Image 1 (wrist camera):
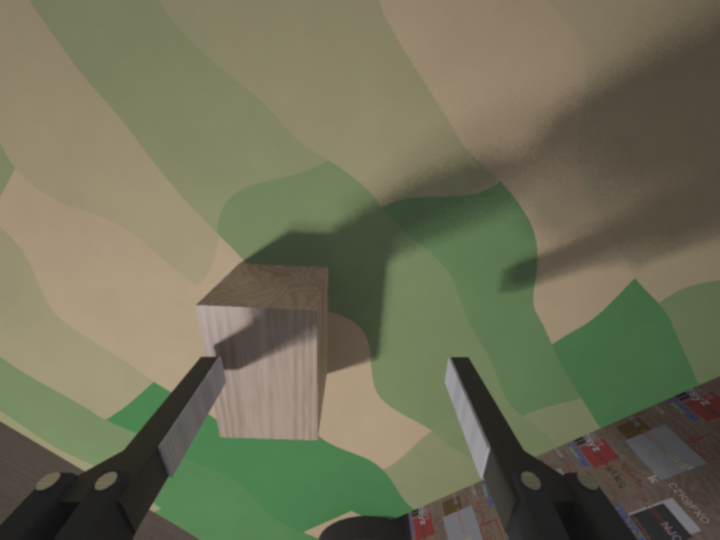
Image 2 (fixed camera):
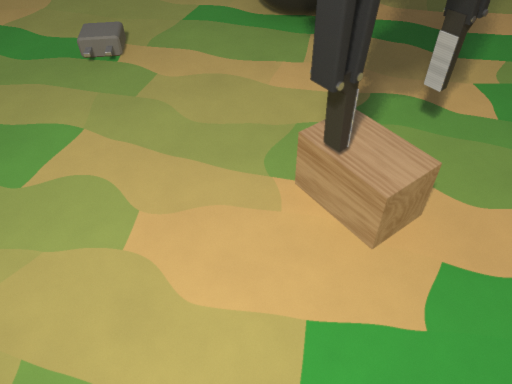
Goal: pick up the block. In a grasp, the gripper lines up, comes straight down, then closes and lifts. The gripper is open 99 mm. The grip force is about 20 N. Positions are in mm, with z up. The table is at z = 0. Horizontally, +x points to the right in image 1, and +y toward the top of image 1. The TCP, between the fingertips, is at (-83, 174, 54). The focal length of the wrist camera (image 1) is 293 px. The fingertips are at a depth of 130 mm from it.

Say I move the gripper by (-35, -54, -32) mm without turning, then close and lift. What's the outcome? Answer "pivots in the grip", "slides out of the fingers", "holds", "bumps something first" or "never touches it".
holds

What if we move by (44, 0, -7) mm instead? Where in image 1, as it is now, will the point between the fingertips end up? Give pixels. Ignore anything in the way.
(429, 359)

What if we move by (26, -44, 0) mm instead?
(389, 438)
